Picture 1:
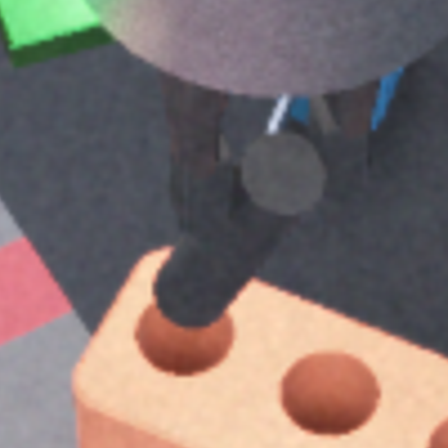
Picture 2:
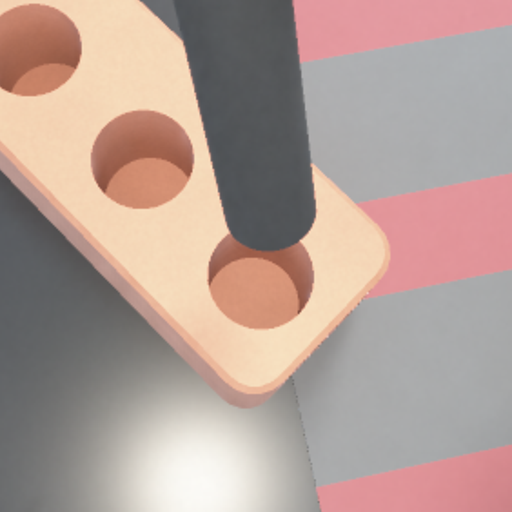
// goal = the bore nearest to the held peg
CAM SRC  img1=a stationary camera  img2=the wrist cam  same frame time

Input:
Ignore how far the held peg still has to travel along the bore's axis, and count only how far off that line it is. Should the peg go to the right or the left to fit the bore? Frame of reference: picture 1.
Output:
It should go to the left.
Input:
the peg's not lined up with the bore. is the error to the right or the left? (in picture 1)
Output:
to the right
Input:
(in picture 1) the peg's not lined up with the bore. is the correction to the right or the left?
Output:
to the left
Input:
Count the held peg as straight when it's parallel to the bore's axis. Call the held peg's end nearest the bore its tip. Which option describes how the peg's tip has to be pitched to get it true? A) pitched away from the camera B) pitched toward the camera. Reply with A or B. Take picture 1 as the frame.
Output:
B
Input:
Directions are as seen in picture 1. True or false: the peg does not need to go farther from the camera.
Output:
False
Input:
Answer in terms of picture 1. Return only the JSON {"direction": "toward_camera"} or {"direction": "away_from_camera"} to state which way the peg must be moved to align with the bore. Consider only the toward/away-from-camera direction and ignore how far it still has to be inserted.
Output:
{"direction": "away_from_camera"}
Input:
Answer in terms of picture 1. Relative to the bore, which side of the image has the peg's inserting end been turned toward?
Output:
Left
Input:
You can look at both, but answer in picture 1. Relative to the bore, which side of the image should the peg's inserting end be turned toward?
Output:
Right
